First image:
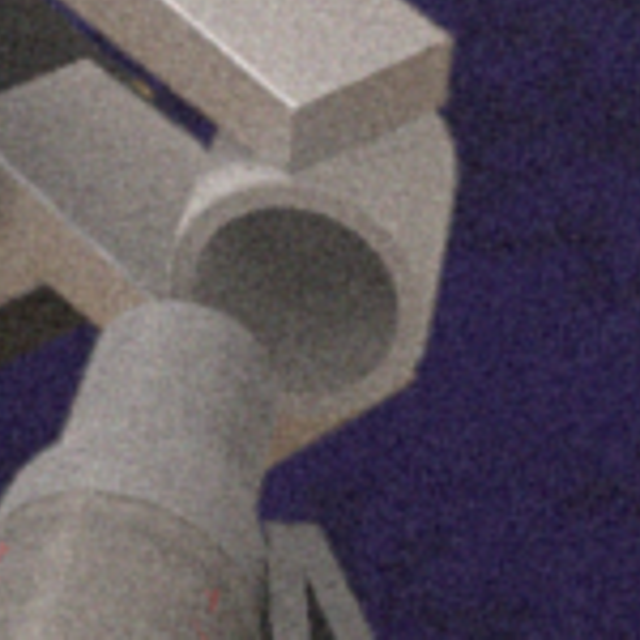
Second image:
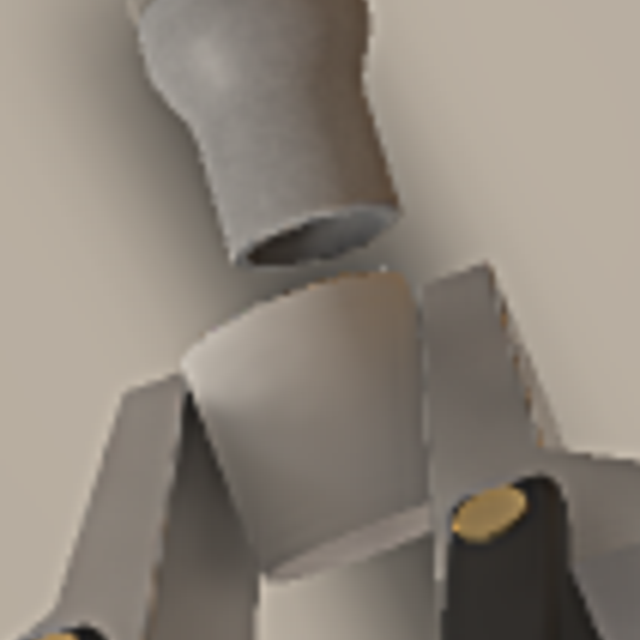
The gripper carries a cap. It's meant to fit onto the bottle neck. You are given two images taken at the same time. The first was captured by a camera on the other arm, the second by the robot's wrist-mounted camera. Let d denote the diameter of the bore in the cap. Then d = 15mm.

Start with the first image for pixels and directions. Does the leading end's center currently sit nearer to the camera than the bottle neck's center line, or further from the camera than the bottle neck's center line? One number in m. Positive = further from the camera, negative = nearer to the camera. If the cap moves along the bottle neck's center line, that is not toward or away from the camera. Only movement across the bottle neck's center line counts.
-0.0061
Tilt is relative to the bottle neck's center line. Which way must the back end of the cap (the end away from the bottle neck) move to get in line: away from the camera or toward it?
Toward it
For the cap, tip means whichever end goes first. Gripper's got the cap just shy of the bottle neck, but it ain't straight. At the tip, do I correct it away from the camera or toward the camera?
Away
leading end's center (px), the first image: [294, 301]
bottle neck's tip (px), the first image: [186, 378]
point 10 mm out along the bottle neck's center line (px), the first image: [215, 284]
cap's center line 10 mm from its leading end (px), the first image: [317, 222]
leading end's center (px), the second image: [292, 321]
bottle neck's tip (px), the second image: [318, 239]
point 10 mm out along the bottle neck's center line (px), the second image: [355, 363]
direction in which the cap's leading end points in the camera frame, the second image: [-0.36, -0.89, 0.27]
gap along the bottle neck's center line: 0.0037 m
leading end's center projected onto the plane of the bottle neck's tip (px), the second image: [280, 277]
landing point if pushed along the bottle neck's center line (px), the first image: [285, 337]
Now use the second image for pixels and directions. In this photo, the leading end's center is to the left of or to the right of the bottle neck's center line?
left
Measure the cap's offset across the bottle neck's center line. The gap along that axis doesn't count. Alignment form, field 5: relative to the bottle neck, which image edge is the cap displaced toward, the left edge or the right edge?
Left edge
